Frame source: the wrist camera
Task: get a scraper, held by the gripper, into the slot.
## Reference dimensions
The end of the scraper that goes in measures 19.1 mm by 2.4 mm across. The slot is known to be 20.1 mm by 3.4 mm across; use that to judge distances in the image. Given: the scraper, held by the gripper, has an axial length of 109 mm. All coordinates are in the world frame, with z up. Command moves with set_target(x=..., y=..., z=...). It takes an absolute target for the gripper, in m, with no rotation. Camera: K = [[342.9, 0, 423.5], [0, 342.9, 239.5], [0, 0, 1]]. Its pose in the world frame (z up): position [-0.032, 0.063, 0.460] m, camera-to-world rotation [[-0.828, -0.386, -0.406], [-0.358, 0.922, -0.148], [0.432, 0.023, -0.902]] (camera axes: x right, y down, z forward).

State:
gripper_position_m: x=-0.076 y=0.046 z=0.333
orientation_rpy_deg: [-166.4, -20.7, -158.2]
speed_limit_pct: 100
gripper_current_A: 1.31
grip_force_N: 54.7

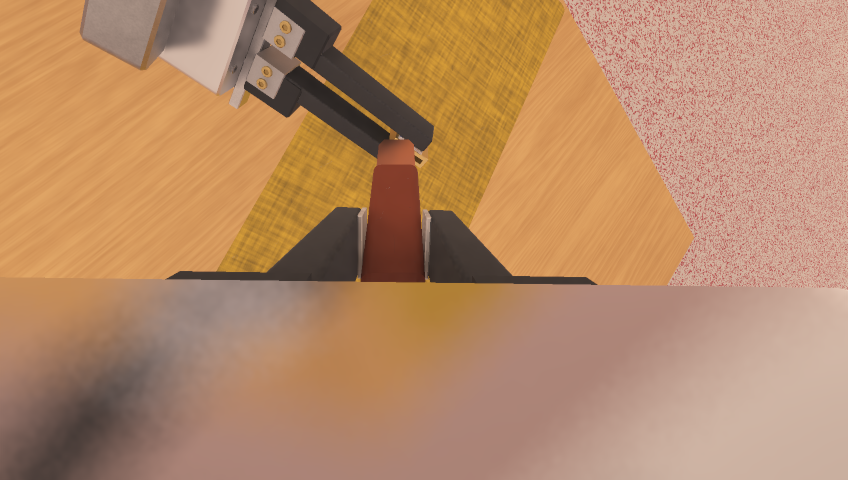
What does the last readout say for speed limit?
100%

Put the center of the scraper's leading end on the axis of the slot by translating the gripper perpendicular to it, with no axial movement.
set_target(x=-0.090, y=0.053, z=0.325)

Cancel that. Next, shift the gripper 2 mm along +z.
set_target(x=-0.076, y=0.046, z=0.335)
